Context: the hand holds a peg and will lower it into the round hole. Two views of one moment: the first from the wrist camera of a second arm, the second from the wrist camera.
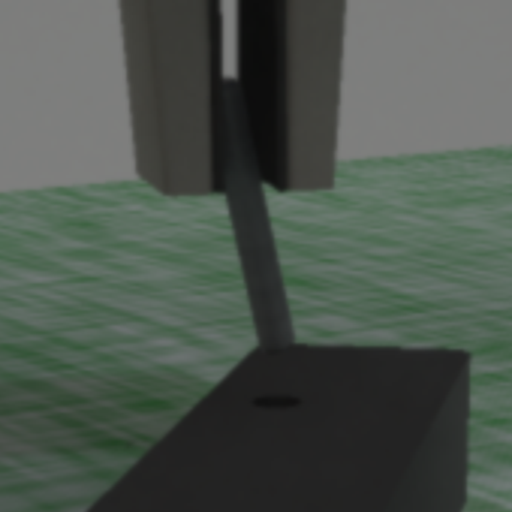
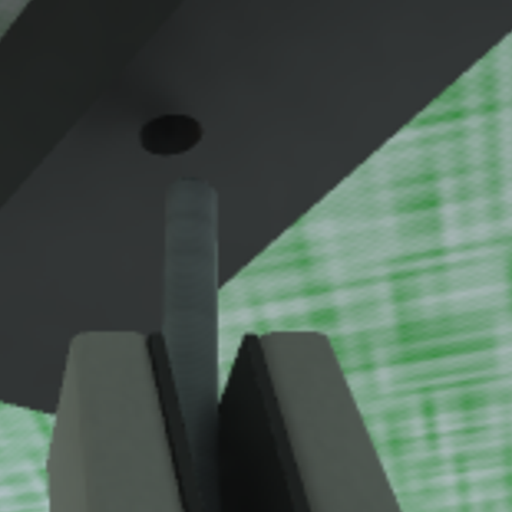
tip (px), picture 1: (278, 348)
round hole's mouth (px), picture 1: (276, 401)
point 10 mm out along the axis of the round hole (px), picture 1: (275, 316)
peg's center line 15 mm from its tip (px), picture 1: (251, 224)
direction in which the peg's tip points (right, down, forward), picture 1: [0.21, 0.85, 0.48]
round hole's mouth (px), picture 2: (170, 135)
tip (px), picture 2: (191, 186)
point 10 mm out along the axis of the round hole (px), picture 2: (196, 226)
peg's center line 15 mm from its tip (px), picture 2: (190, 348)
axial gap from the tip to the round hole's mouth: 6.2 mm
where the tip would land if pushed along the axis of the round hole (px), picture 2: (175, 132)
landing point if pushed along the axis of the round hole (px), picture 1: (279, 400)

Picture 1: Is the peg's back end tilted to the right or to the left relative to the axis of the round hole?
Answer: left

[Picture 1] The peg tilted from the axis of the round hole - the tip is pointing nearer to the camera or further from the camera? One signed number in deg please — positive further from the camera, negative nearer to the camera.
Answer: 8

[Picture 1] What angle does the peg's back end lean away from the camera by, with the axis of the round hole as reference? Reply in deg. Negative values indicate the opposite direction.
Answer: -8

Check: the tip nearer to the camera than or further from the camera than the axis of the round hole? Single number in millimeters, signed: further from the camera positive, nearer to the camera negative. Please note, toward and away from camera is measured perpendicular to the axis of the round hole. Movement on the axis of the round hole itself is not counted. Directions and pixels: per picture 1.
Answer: 0.5
